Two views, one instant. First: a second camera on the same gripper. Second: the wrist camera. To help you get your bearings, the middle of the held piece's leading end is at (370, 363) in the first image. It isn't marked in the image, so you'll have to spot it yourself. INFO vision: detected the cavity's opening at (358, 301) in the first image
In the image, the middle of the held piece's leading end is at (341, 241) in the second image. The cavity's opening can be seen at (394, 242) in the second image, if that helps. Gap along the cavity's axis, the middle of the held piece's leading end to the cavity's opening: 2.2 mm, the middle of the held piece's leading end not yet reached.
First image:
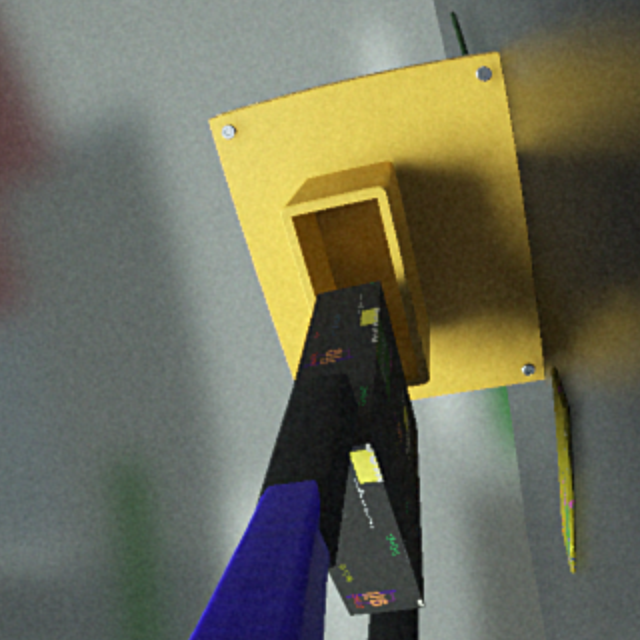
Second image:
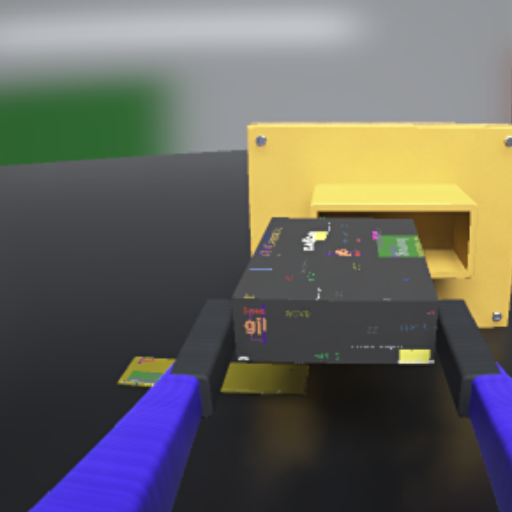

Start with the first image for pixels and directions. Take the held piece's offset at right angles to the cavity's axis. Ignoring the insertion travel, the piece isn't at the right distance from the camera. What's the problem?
It's too far from the camera.
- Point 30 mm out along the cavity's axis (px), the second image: (404, 272)

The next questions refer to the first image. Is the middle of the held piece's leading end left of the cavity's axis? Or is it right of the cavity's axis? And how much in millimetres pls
6.4 mm right

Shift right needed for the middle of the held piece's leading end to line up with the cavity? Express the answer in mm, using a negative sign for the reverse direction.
-6.4
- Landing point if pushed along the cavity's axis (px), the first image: (371, 359)
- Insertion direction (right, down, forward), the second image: [0.00, -0.18, 0.98]
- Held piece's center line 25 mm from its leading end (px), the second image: (339, 269)

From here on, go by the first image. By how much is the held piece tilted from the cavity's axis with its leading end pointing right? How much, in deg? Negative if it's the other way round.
-3

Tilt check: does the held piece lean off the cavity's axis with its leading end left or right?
Left

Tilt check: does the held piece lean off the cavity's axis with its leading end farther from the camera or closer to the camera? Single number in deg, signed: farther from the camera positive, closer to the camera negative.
-1
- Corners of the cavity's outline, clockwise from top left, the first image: (290, 216), (377, 197), (420, 378), (343, 390)

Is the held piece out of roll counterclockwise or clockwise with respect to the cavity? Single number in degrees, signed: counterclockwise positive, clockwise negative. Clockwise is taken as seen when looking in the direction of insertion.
0

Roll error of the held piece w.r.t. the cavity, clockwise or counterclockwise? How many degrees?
0 degrees
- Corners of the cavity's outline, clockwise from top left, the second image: (316, 211), (470, 210), (467, 271), (317, 273)
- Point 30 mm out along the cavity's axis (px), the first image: (345, 357)
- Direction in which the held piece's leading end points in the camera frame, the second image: [0.04, -0.22, 0.97]
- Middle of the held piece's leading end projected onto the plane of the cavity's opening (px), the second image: (341, 240)
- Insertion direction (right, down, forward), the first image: [0.03, -0.56, 0.83]
